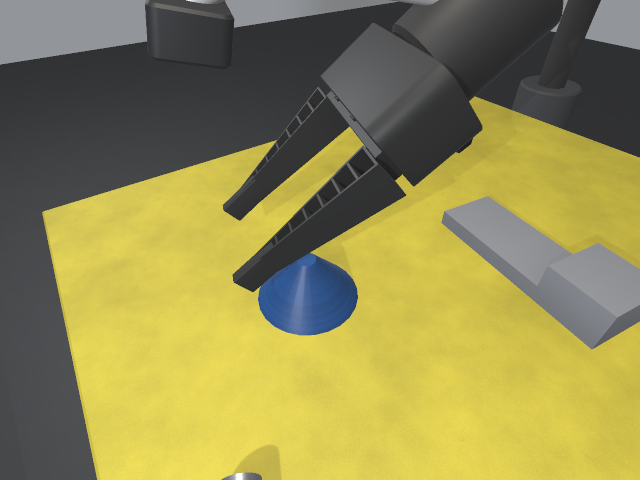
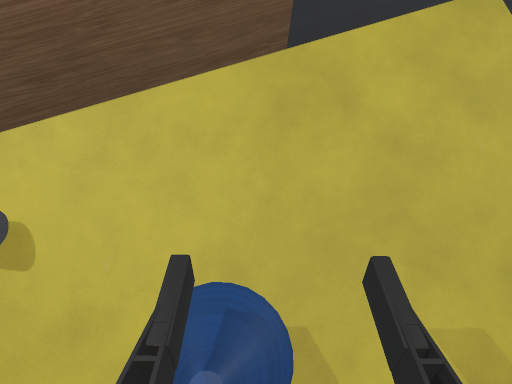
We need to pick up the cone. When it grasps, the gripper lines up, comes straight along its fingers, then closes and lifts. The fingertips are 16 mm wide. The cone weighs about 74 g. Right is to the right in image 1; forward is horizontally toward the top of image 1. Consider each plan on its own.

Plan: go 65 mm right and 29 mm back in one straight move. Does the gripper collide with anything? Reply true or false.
false

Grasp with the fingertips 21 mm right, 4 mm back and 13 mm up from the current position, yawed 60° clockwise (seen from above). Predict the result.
The fingers miss it, and close on air.

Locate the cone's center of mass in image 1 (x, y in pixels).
(307, 283)

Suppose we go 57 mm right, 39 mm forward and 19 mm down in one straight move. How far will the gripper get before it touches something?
About 22 mm
